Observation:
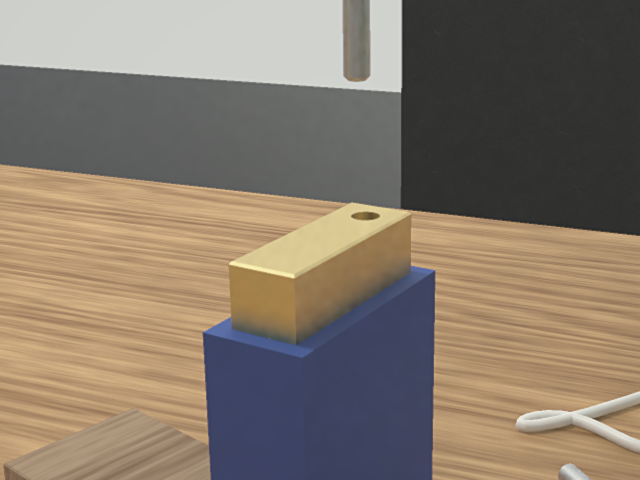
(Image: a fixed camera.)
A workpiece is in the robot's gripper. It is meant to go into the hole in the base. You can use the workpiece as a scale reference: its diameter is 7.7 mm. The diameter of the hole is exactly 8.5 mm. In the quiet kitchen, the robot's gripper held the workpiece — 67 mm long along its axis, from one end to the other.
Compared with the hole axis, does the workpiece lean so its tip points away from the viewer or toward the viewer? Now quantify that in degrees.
toward, 0.5 degrees
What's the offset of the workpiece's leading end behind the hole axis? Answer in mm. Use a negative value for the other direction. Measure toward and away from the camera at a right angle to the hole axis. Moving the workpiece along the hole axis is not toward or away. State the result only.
1
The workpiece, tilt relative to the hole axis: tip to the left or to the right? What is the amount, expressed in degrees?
0.0 degrees
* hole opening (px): [365, 215]
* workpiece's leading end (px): [356, 80]
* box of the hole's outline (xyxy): [351, 211, 380, 220]
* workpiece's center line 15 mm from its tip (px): [356, 26]
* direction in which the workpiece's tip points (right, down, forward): [0.02, 0.95, 0.31]
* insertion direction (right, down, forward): [0.02, 0.95, 0.32]
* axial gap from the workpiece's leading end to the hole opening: 40 mm
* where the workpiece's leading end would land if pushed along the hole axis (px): [357, 215]
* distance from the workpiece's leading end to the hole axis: 2 mm
